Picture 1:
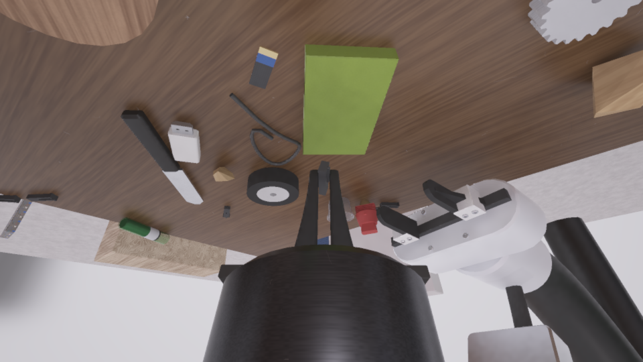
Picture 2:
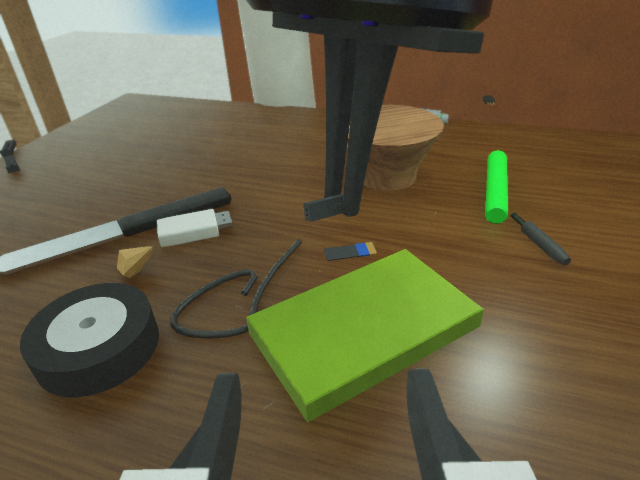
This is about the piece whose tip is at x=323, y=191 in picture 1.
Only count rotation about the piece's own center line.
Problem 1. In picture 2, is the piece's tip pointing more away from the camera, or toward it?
toward
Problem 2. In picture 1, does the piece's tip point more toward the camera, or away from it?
away
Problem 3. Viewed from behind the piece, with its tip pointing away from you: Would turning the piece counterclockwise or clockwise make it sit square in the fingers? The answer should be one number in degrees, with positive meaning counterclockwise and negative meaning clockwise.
15
